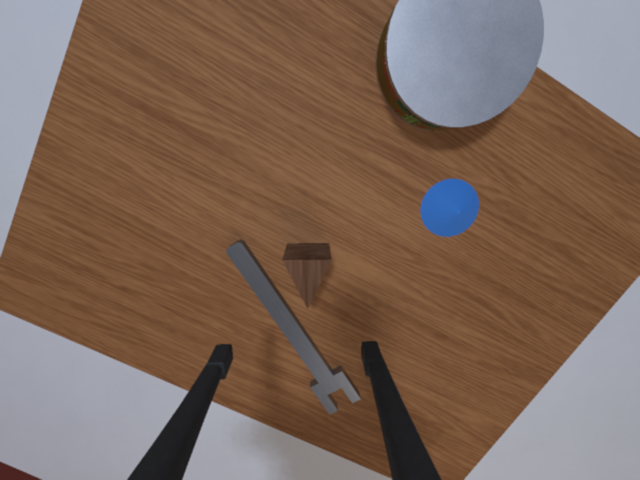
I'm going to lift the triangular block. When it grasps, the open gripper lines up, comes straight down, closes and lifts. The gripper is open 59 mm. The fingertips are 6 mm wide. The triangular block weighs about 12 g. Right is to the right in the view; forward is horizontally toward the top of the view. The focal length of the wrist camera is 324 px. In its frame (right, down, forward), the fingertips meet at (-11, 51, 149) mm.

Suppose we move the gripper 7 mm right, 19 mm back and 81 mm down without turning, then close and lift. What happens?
The fingers miss it, and close on air.
